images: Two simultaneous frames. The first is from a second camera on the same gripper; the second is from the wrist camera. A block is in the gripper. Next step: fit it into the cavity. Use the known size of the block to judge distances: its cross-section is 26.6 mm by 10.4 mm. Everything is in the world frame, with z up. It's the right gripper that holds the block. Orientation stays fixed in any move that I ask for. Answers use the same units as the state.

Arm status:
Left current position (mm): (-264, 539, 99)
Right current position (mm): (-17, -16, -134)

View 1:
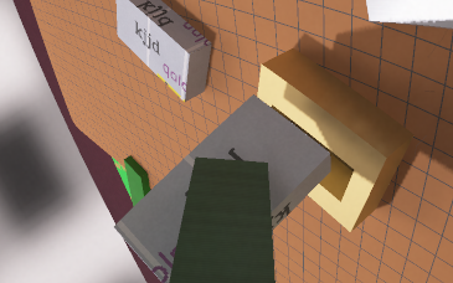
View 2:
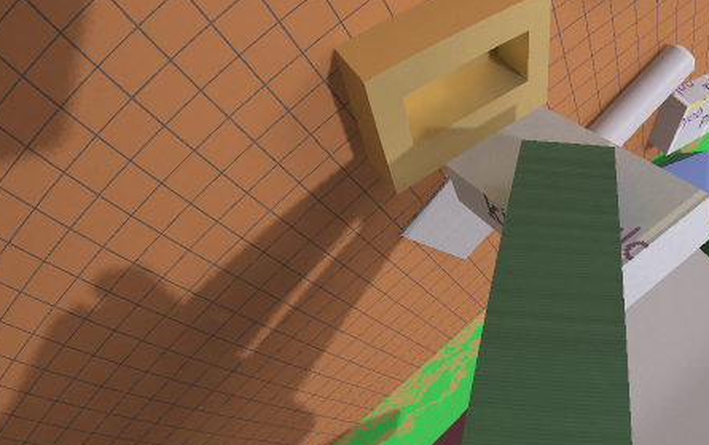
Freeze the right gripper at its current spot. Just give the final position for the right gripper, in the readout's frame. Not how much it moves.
(-17, -16, -134)
